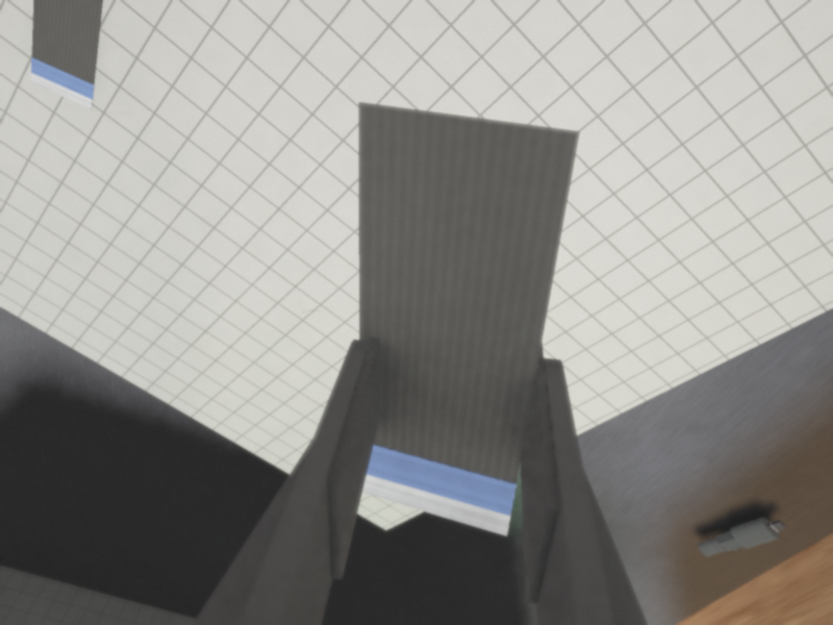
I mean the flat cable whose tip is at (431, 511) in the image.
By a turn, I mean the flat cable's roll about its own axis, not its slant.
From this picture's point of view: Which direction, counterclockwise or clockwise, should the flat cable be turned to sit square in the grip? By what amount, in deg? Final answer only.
13° counterclockwise
